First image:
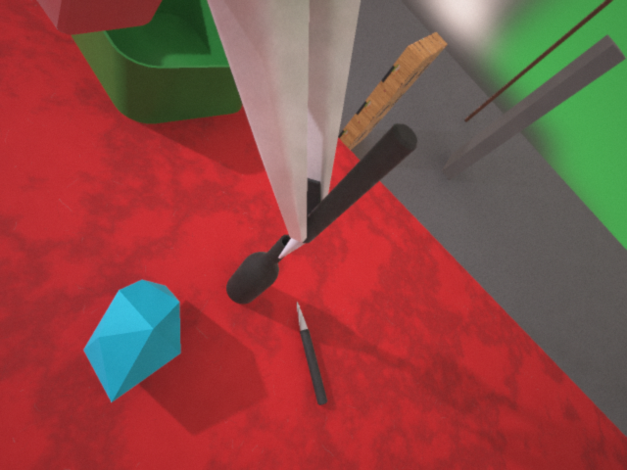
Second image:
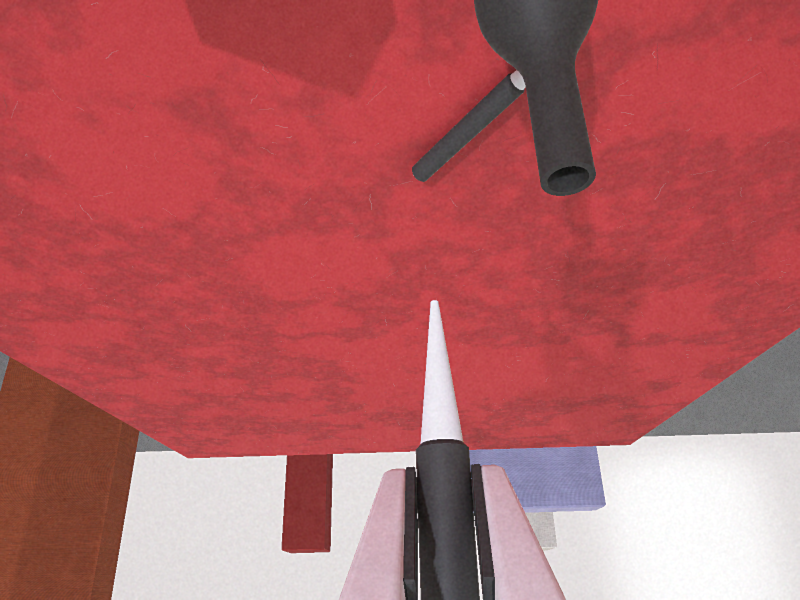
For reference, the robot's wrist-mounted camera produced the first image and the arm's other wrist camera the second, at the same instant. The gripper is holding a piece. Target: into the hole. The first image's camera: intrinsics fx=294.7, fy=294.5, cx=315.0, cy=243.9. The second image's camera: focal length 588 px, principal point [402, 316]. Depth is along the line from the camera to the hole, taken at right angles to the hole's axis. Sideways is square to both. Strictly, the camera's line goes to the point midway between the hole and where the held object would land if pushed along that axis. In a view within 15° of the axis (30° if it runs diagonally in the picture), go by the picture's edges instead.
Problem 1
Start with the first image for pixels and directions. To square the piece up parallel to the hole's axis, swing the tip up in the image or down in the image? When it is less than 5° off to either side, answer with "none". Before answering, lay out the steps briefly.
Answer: Tip at [280, 257]
50 mm back along its center line: [325, 213]
If it were straight, that would be at [325, 213]
The difference has a component of 0.0 px down in the image
At about 2.36 px/mm, that's 0.0 / 2.36 = 0.0 mm
Its tail end leans asin(0.0 / 50) = 0° that way
Answer: none
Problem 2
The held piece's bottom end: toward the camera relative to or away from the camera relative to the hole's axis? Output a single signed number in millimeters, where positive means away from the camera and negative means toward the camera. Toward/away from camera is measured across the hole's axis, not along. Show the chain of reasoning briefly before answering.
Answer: The first image: tip at [280, 257], hole at [288, 242]
The second image: tip at [434, 302], hole at [568, 179]
Let g be the gap along the axis, d the offset away from the first image's camera, and s the offset downward in the first image
s ≈ 3.3 mm
In the first image it looks -9.2 mm out along the axis: 0.57 g + 0.82 d - 0.01 s = -9.2
In the second image it looks 18.0 mm out along the axis: 0.81 g + 0.19 d + 0.56 s = 18.0
Solving: g = 27.0 mm, d = -29.9 mm
Answer: -29.9
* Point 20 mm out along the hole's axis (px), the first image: [300, 229]
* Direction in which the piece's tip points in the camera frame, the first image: [-0.48, 0.40, 0.78]
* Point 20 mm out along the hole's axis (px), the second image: [582, 258]
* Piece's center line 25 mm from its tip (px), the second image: [440, 422]
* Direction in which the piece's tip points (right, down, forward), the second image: [-0.02, -0.91, 0.42]
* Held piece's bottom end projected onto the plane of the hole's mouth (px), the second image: [428, 193]
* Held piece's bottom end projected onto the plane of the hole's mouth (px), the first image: [263, 273]
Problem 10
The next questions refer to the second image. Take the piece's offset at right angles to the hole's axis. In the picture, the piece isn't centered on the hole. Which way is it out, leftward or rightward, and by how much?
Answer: Leftward, 30.4 mm
